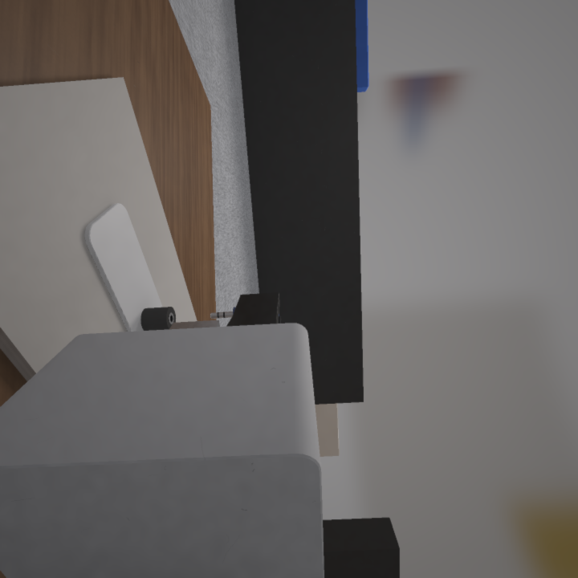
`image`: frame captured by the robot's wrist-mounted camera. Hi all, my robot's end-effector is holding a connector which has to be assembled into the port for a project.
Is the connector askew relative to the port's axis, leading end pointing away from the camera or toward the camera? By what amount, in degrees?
Hard to tell from this view: probably between 19° toward and 11° away. I'd look again from closer, or from another side.
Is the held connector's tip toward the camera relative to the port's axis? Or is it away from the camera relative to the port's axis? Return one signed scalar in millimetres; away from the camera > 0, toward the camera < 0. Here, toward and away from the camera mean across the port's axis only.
0
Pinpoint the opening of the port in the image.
(171, 318)
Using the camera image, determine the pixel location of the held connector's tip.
(210, 315)
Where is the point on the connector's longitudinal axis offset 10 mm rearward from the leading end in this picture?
(227, 314)
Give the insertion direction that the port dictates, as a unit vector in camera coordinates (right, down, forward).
[-1.00, 0.06, 0.03]
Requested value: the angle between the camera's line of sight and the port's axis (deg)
68°
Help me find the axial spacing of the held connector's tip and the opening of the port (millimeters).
24 mm
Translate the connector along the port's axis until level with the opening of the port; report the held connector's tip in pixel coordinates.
(171, 318)
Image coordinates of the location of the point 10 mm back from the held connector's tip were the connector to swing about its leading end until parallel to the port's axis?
(227, 314)
